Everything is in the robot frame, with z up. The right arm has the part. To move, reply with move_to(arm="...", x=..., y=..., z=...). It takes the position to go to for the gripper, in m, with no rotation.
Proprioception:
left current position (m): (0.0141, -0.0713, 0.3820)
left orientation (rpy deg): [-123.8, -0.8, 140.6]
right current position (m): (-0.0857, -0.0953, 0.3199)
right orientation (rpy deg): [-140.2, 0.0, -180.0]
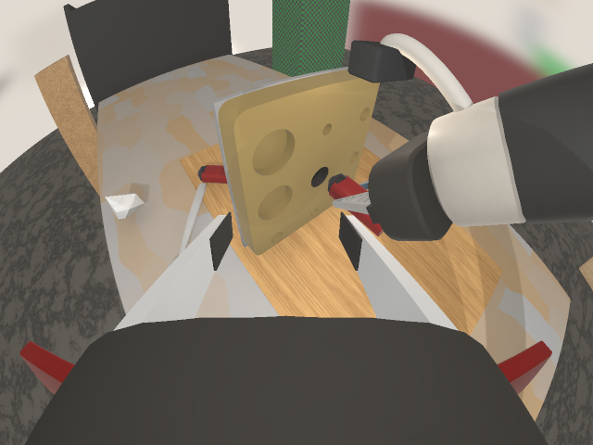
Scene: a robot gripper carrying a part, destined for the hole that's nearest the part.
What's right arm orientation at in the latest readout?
[-140.2, 0.0, -180.0]

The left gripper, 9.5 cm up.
move_to(arm="left", x=0.0141, y=-0.0713, z=0.4770)
